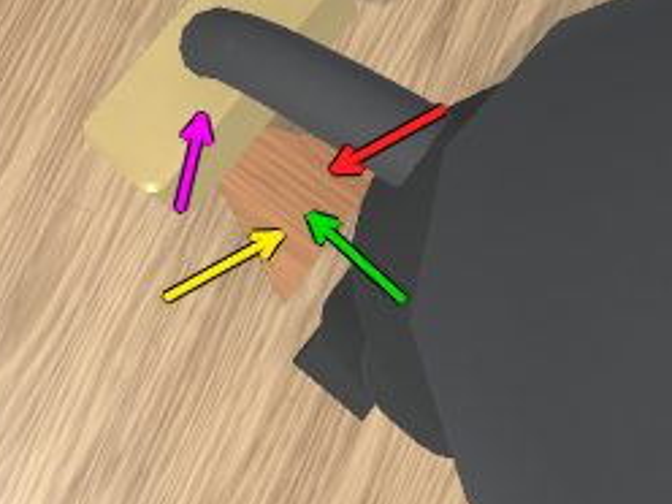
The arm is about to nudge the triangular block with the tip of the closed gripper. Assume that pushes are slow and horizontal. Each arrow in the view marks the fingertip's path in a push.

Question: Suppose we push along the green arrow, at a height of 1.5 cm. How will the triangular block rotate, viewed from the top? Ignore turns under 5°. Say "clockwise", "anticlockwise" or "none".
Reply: none
